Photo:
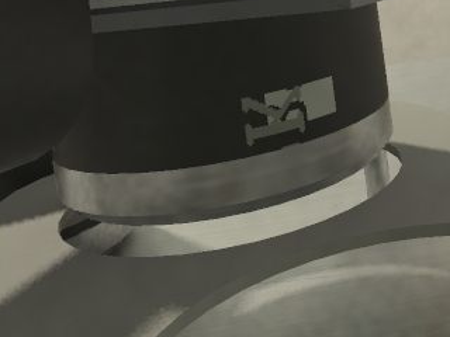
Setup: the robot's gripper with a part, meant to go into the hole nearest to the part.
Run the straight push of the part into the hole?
Yes. It's lined up and straight, so guide it straight in.
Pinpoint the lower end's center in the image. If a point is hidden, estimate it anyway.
[234, 164]
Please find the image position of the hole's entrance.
[237, 182]
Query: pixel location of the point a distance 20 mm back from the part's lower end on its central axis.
[216, 31]
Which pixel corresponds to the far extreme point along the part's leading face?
[229, 129]
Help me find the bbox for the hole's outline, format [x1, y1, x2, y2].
[58, 132, 401, 256]
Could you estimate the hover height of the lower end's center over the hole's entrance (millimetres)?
2.8 mm
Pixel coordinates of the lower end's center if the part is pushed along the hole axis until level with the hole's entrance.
[237, 182]
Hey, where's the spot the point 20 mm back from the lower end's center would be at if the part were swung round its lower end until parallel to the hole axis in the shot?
[216, 31]
